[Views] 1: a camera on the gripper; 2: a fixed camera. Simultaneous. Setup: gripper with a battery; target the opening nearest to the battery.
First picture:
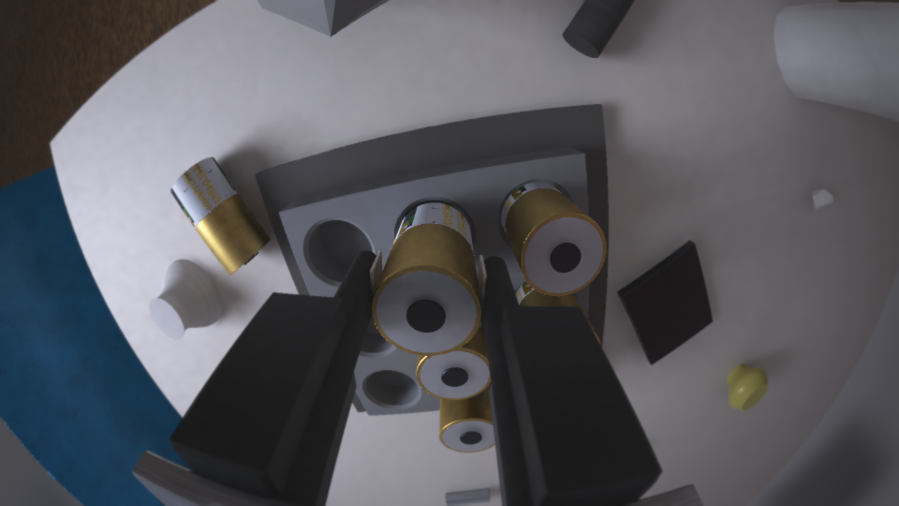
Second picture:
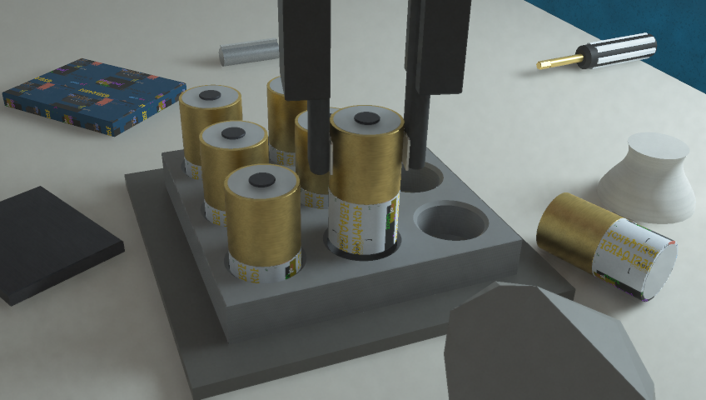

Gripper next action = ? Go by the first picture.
It's lined up and straight, so slide it straight in.
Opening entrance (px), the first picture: (434, 236)
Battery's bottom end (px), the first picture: (434, 237)
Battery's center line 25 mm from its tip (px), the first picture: (431, 261)
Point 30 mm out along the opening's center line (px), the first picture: (431, 266)
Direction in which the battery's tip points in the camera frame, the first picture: [0.00, -0.42, 0.91]
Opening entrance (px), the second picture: (362, 238)
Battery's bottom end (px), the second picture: (362, 235)
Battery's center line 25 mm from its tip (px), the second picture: (364, 190)
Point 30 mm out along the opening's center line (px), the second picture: (364, 184)
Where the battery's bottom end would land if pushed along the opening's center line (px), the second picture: (362, 238)
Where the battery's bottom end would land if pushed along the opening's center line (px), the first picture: (434, 235)

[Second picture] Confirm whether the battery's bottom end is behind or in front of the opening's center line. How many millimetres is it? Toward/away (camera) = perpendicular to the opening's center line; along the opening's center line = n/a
In front, 0.4 mm
